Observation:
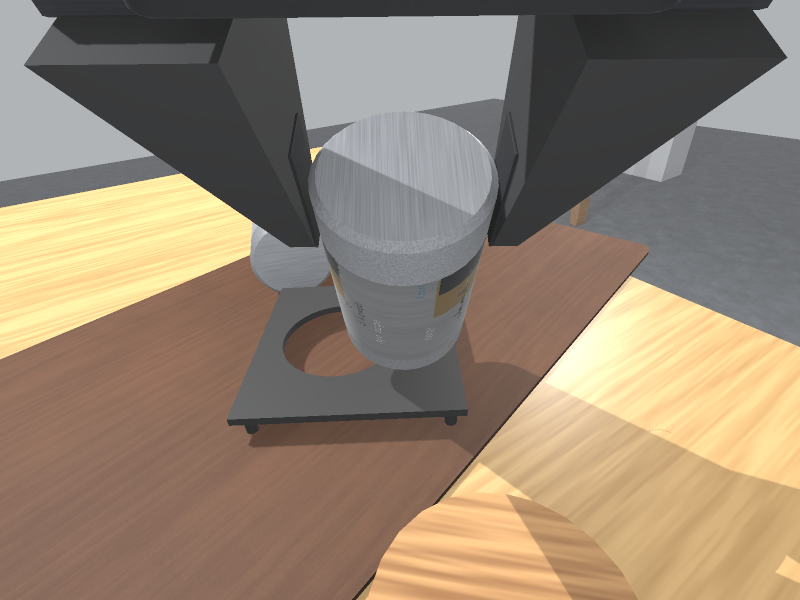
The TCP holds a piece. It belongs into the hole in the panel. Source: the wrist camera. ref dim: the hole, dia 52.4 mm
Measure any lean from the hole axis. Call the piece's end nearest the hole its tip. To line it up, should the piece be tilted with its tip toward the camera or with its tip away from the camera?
Tilt it 28.2° with its tip toward the camera.
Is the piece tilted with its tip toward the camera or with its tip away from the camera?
It's tilted 28.2° with its tip away from the camera.
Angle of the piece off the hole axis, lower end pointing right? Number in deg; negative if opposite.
1.5
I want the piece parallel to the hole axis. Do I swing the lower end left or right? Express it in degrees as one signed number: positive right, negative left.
-1.5
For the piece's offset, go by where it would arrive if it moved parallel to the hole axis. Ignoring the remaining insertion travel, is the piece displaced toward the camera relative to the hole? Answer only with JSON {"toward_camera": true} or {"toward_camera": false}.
{"toward_camera": true}
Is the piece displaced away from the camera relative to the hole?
No
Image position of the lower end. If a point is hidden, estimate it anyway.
(403, 316)
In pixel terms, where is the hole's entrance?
(340, 337)
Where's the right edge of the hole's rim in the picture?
(396, 330)
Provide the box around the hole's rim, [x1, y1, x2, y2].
[282, 305, 396, 376]
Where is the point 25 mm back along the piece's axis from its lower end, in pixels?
(403, 284)
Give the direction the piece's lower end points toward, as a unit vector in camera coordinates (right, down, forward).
[0.01, 0.48, 0.88]
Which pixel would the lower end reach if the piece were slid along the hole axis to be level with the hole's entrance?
(405, 357)
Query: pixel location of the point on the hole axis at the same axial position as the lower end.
(333, 297)
